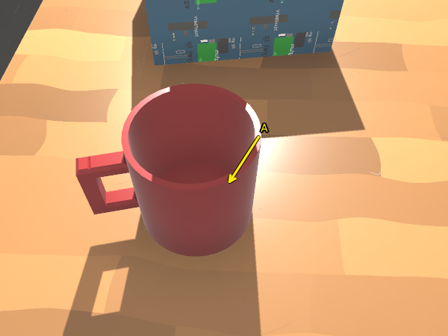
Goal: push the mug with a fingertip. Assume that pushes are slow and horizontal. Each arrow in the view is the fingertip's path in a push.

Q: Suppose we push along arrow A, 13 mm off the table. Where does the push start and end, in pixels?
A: From (258, 136) to (229, 181)

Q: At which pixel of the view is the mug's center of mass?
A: (185, 180)

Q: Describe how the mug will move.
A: It slides, and turns clockwise by about 20° (seen from above).
